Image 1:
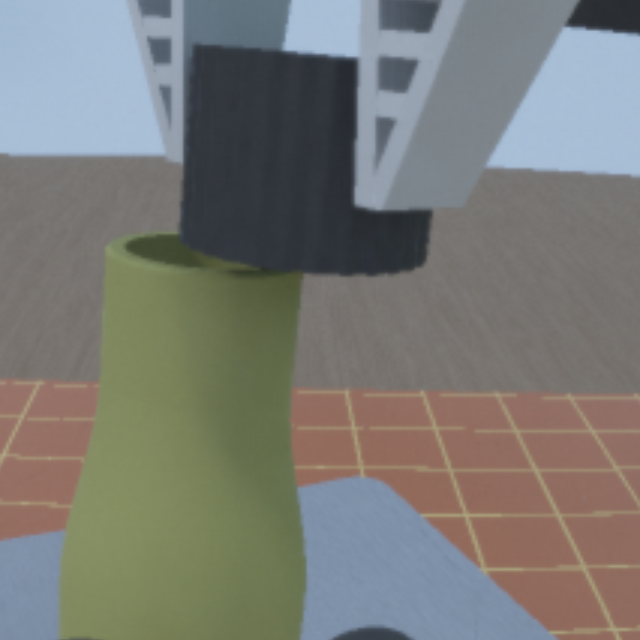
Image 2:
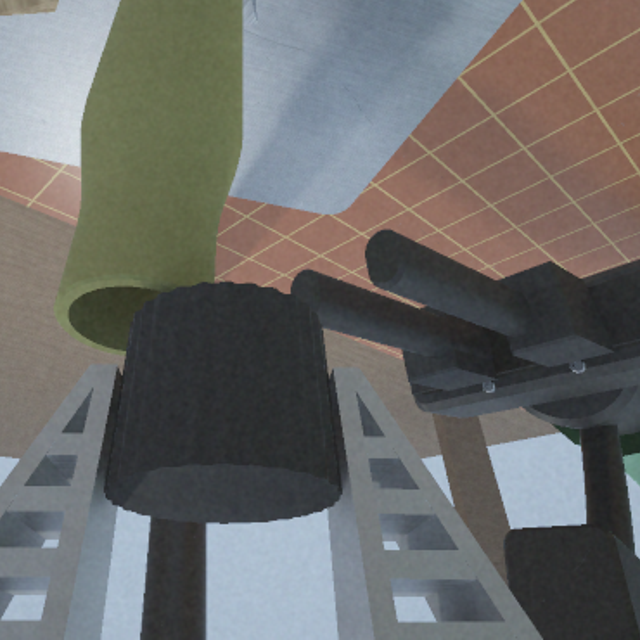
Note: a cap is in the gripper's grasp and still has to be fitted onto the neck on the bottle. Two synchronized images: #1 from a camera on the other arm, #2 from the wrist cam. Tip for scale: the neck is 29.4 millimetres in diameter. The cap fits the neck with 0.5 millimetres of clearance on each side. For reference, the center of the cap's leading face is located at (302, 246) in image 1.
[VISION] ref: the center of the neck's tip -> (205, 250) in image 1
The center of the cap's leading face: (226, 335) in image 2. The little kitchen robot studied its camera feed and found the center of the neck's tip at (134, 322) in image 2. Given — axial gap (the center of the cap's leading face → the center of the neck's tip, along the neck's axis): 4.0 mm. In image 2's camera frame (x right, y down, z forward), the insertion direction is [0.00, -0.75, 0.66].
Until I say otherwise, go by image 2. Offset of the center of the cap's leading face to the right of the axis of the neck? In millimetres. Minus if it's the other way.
+16.9

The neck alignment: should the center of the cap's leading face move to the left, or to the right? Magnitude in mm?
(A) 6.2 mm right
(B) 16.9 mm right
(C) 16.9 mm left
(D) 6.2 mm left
C

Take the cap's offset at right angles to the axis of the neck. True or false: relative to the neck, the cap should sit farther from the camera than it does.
True

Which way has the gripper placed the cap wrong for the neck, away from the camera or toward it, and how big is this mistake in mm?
Toward the camera, 4.8 mm.

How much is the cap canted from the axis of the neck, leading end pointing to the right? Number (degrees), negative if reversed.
0

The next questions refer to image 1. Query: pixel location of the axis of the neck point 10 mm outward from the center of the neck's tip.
(210, 183)

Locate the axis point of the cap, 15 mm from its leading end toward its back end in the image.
(313, 136)

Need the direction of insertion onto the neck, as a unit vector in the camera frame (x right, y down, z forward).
[-0.08, 0.96, 0.26]

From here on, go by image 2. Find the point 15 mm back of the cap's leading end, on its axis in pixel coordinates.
(225, 420)

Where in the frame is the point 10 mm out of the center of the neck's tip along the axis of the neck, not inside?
(126, 373)

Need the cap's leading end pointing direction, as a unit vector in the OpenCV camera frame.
[0.00, -0.75, 0.66]

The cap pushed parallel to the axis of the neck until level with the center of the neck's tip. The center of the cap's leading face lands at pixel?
(227, 315)

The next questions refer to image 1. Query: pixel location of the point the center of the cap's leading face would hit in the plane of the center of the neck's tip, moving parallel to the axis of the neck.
(300, 274)
